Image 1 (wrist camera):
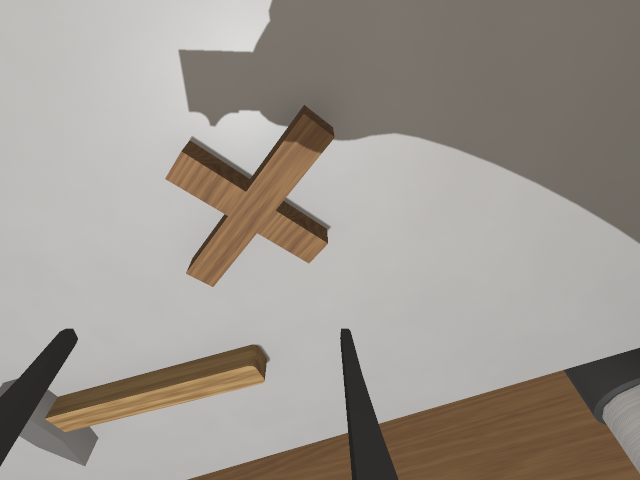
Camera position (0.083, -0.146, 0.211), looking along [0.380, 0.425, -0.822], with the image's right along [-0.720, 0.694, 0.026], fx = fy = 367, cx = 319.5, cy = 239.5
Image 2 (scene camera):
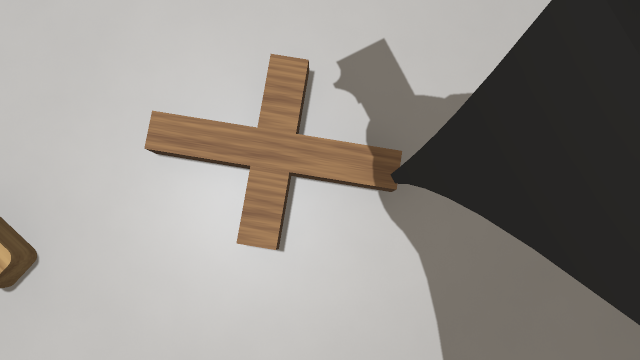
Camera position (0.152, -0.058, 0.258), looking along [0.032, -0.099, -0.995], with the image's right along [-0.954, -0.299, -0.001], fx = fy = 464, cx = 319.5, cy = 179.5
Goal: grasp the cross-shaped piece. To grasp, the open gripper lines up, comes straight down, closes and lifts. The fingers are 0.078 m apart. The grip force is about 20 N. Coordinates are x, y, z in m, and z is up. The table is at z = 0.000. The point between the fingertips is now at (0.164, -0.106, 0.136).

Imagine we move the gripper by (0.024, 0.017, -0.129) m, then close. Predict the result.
It's held firmly, and lifts cleanly.
